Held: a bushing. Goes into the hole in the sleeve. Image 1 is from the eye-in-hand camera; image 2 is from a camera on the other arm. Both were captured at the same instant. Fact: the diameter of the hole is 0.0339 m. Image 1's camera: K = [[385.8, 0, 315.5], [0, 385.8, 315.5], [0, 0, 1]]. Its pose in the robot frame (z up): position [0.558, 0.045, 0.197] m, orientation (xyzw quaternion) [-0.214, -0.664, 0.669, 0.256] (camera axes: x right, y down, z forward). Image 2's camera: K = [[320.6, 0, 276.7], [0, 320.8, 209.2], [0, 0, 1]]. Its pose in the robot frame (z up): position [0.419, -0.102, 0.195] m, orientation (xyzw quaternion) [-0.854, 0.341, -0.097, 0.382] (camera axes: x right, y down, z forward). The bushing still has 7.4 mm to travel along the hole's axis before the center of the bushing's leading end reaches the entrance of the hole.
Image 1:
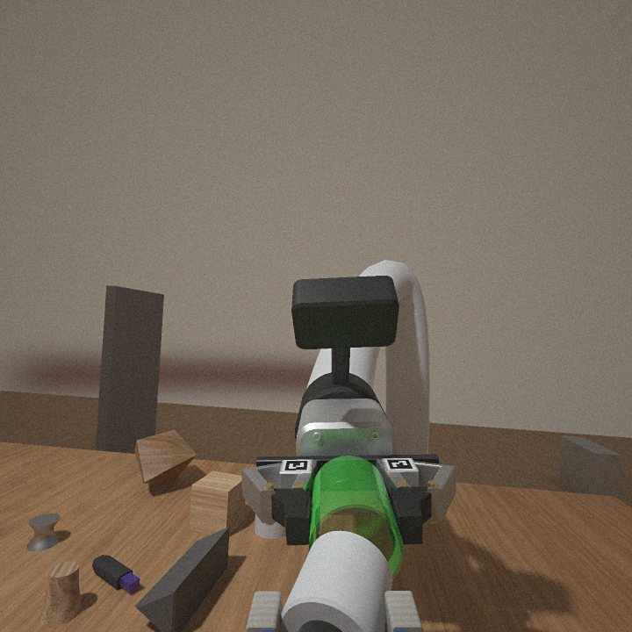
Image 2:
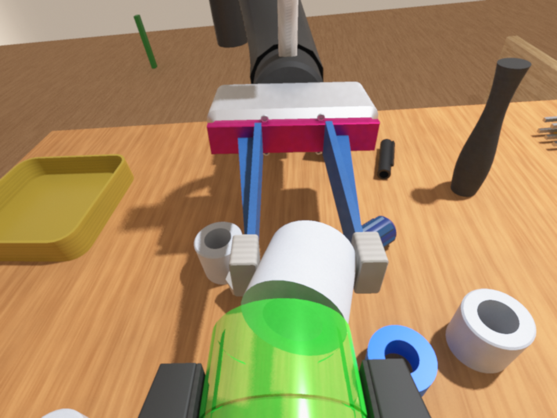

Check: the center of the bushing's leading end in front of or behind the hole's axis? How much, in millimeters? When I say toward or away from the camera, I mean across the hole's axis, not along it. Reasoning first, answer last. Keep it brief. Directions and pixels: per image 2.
Image 2: leading end at [291, 320], hole at [281, 338]
Image 1: leading end at [349, 570], hole at [356, 550]
Let g be the gap along the axis, d the offset away from image 2's camera, and s the offset to the right in image 2
s ≈ 3.3 mm
In image 2 it looks 5.2 mm out along the axis: 0.88 g - 0.47 d + 0.01 s = 5.2
In image 1 it looks 6.2 mm out along the axis: 0.56 g + 0.83 d - 0.1 s = 6.2
Solving: g = 7.4 mm, d = 2.9 mm
So: 2.9 mm behind
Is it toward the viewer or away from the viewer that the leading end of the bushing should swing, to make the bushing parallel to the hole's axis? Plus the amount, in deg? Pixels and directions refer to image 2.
7° away
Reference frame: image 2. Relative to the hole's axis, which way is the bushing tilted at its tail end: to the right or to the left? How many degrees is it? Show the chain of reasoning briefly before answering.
Leading end at [291, 320]
30 mm back along its center line: [311, 257]
If it were straight, that would be at [288, 249]
The difference has a component of 23.1 px to the right
At about 2.63 px/mm, that's 23.1 / 2.63 = 8.8 mm
Its tail end leans asin(8.8 / 30) = 17° that way, so its leading end points to the left
So: 17° right
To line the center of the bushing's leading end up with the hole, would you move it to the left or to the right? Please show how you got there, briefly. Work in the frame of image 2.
Leading end at [291, 320], hole at [281, 338]
Gap along the axis ≈ 7.4 mm
Pushed straight in, it lands at [293, 343]
Its miss has a component of 11.6 px to the right
Scale that way ≈ 3.48 px/mm
Offset = 11.6 / 3.48 = 3.3 mm
So: left
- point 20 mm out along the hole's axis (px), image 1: [360, 586]
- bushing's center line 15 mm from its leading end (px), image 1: [339, 602]
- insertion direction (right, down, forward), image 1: [0.03, -0.04, 1.00]
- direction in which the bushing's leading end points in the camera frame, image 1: [0.32, -0.16, 0.93]
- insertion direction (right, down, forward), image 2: [0.01, 0.64, -0.77]
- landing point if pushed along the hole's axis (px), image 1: [348, 557]
